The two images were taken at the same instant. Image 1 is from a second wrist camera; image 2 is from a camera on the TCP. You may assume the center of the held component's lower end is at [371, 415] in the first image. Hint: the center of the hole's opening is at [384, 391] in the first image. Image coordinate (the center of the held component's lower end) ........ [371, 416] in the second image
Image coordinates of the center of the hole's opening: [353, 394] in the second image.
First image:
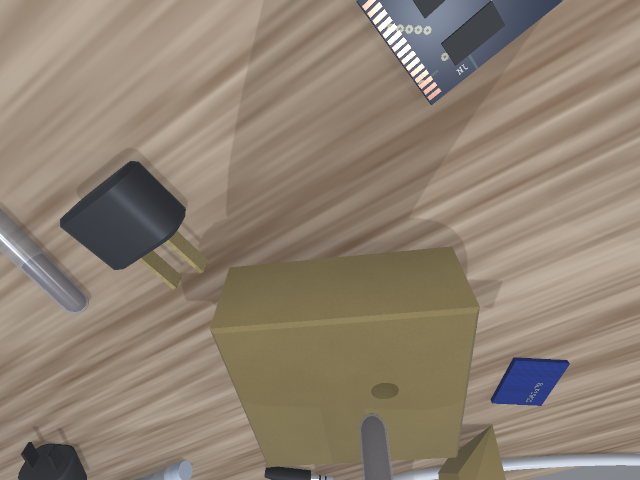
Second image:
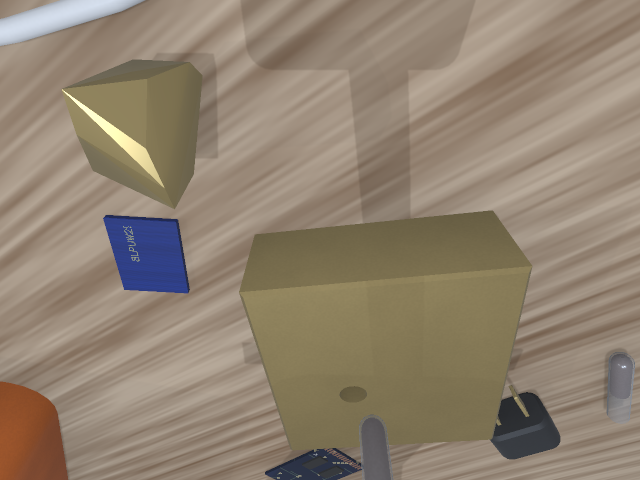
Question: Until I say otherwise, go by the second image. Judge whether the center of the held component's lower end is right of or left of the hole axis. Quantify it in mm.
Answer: Right, 5 mm
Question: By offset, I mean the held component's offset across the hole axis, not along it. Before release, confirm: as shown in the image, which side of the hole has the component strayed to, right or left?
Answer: Right
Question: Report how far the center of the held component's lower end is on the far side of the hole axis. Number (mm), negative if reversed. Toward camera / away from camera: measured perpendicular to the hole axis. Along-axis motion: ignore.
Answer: 0
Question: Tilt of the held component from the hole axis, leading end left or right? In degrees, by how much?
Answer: 0 deg
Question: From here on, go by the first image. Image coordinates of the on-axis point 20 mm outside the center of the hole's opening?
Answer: [393, 450]
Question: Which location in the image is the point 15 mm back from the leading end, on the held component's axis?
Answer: [376, 463]
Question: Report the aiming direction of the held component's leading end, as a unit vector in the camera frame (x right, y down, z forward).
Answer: [0.01, -0.57, 0.82]
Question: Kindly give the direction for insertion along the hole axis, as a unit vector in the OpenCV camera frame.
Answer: [0.01, -0.57, 0.82]
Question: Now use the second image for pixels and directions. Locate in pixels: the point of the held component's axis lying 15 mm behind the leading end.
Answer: [376, 465]
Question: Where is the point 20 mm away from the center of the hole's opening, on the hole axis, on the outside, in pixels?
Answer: [357, 453]
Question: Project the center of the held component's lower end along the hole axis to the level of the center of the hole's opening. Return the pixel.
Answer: [369, 393]
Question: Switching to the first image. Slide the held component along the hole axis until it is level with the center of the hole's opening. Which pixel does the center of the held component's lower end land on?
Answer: [369, 392]
